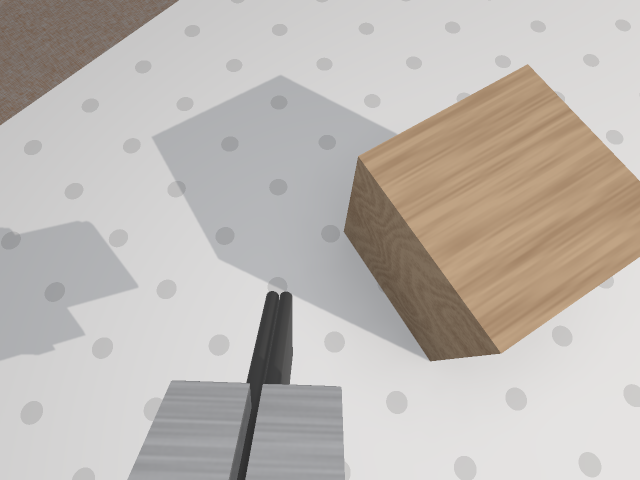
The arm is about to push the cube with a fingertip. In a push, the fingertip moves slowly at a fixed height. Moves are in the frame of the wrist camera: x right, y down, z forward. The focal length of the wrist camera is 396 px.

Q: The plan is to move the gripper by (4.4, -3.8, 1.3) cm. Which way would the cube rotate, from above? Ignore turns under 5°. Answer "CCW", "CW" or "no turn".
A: CW
